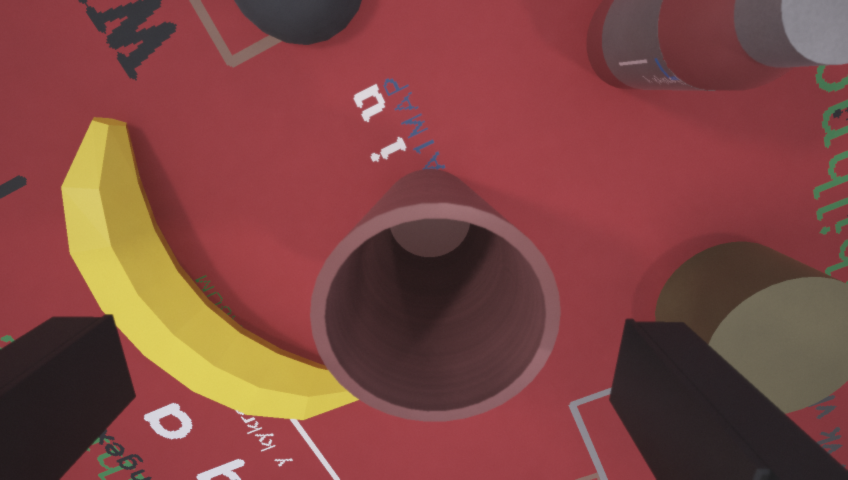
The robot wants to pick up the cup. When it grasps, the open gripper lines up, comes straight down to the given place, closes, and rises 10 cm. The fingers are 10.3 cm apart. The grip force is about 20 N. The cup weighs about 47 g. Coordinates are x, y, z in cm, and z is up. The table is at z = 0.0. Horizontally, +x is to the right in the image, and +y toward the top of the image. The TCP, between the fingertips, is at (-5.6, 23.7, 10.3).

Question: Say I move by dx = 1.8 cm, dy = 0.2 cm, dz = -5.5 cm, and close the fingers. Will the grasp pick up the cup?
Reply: Yes

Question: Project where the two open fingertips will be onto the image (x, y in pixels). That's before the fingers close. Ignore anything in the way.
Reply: (288, 251) and (597, 254)

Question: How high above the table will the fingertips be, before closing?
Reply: 4.8 cm

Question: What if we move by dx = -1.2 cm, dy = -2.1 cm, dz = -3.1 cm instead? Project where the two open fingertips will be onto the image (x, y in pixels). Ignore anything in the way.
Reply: (174, 353) and (520, 356)

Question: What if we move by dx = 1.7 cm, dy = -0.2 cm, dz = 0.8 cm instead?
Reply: (185, 390) and (718, 394)

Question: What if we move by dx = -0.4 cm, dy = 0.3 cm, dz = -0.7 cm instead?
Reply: (125, 324) and (586, 328)

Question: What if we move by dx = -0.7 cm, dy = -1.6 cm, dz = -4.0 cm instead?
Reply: (202, 320) and (530, 322)
